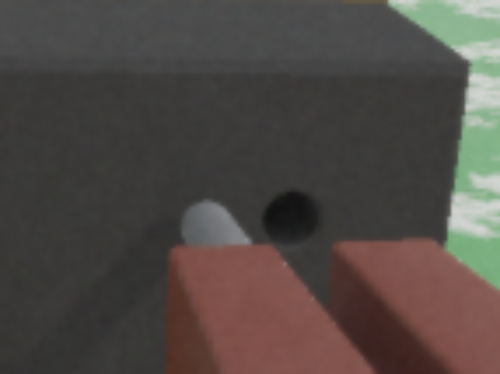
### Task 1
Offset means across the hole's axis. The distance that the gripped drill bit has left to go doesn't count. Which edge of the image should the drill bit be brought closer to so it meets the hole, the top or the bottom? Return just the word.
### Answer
bottom
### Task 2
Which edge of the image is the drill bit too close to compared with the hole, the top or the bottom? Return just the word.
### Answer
top
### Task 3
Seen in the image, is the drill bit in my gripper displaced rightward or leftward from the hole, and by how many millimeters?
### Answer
Leftward, 12 mm
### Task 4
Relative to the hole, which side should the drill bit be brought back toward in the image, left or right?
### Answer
Right
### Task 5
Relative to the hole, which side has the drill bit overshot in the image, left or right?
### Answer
Left
